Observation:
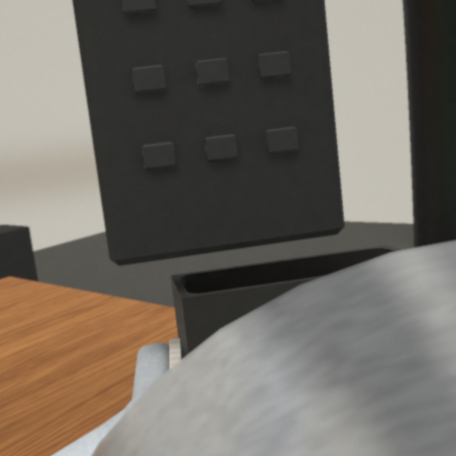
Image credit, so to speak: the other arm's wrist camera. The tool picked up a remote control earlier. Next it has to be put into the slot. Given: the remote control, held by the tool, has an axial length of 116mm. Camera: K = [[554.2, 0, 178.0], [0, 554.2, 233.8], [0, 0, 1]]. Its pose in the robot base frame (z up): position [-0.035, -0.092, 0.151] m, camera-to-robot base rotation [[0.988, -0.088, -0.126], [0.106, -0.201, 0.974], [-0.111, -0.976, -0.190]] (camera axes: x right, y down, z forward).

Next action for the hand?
Move the remote control 12.2 mm right and 3.2 mm away from the camera. Then push it straight in.
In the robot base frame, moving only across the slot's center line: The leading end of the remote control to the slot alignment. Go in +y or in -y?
+y
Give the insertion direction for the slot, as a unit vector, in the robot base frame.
[0.01, -0.04, -1.00]
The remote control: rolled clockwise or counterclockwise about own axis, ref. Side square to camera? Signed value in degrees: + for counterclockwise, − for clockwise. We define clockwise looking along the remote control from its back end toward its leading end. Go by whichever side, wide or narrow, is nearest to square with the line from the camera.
10
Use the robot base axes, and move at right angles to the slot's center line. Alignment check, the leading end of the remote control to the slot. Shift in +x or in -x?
+x
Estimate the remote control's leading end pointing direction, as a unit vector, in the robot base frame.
[0.02, -0.06, -1.00]
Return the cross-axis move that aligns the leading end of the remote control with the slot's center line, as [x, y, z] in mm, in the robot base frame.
[12.2, 3.0, 0.0]
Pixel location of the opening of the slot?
(294, 268)
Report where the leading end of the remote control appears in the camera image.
(224, 245)
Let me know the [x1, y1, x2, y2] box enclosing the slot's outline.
[178, 247, 424, 295]
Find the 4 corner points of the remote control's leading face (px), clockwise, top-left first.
(117, 255), (315, 227), (339, 234), (118, 266)
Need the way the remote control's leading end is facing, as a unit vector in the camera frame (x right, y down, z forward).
[0.13, 0.98, 0.13]
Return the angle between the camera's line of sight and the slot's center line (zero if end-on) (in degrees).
77
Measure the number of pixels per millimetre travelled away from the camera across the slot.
1.3
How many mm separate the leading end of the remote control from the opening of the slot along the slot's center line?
6.1 mm
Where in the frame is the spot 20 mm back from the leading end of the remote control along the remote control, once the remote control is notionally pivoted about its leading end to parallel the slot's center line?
(212, 132)
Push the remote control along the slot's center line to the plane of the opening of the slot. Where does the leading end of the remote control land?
(227, 278)
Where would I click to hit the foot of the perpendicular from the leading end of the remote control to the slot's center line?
(291, 235)
